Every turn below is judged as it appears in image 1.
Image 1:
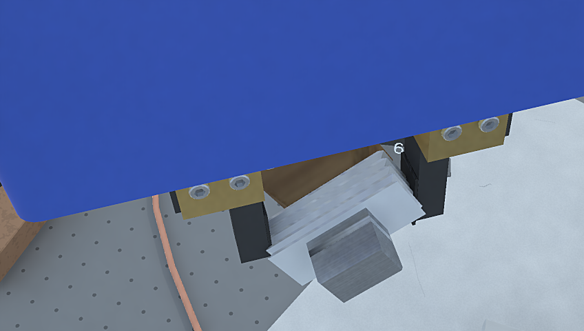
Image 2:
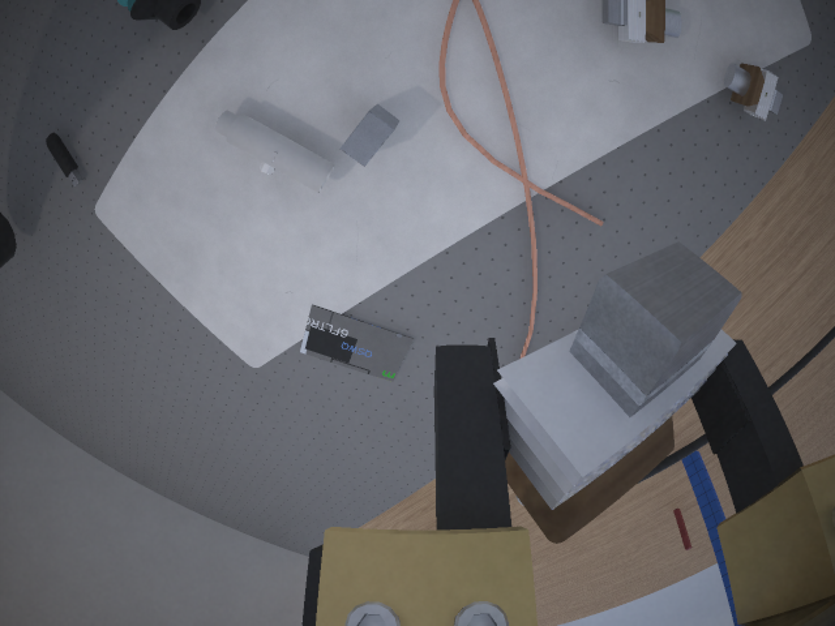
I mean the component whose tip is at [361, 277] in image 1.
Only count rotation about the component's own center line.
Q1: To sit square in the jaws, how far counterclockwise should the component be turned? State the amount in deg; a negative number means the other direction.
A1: -29
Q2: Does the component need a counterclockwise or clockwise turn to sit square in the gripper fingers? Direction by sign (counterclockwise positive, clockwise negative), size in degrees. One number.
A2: -29
